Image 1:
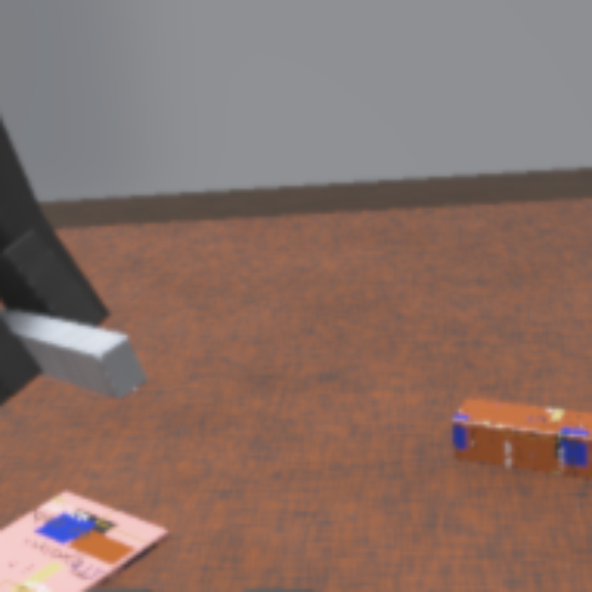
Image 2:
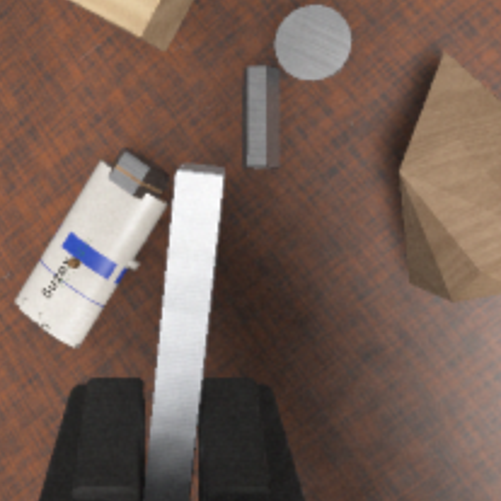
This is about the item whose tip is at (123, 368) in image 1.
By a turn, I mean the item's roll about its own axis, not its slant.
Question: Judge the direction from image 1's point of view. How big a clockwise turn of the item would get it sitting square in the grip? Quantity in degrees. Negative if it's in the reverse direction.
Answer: -6
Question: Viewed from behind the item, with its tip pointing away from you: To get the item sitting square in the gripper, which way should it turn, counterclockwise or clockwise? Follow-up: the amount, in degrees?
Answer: Clockwise, 6 degrees
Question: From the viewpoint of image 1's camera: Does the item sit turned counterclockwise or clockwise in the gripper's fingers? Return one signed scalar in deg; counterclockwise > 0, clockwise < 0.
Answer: -6
